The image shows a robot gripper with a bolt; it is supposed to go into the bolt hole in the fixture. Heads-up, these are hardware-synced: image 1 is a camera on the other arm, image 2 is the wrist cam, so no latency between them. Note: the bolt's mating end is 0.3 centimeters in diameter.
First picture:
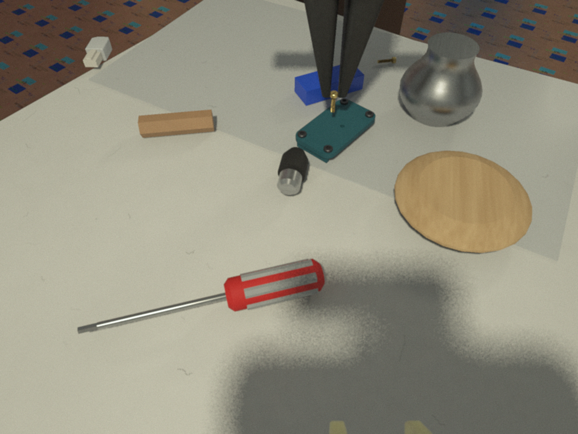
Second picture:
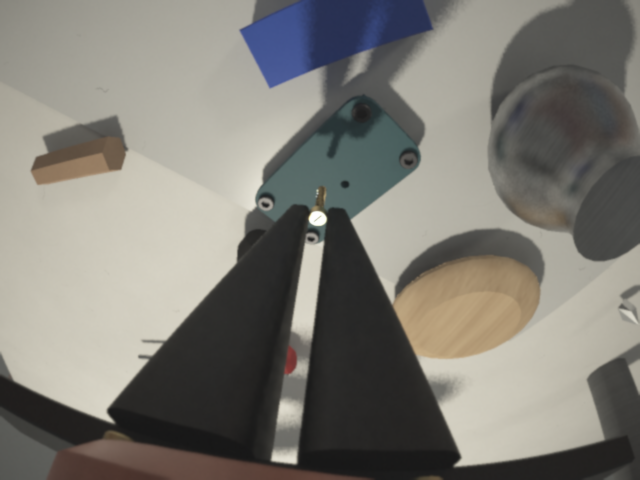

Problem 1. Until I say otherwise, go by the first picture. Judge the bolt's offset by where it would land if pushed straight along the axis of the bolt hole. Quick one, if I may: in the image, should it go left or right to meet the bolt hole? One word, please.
right

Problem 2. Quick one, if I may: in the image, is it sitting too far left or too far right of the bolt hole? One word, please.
left

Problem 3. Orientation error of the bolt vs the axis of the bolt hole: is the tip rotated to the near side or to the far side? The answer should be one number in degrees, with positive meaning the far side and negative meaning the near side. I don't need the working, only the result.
2

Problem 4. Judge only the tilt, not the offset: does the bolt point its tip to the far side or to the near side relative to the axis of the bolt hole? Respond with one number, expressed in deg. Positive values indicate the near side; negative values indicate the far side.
-2
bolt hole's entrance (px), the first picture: [342, 126]
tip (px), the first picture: [332, 111]
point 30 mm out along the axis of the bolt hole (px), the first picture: [346, 92]
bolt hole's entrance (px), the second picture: [345, 184]
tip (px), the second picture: [322, 189]
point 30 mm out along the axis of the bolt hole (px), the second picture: [342, 234]
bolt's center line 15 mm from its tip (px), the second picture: [318, 215]
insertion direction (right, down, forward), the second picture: [0.08, -0.64, 0.76]
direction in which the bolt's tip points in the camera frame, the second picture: [0.09, -0.66, 0.74]
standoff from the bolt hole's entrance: 11 mm
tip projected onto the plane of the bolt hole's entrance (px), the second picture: [324, 174]
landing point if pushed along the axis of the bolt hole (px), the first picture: [331, 122]

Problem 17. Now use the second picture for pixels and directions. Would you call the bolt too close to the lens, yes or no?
Yes

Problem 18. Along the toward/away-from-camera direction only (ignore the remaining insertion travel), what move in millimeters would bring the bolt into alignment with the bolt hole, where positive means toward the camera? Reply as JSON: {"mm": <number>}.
{"mm": -4}
